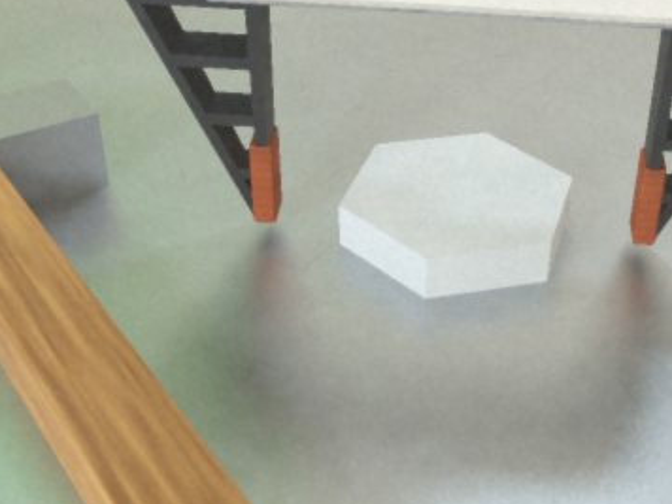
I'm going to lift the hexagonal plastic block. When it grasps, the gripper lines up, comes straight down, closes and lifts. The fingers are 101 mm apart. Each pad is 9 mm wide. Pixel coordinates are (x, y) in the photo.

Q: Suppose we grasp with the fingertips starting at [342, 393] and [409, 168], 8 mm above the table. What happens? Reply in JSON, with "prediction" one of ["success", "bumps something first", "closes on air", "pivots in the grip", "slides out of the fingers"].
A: {"prediction": "bumps something first"}
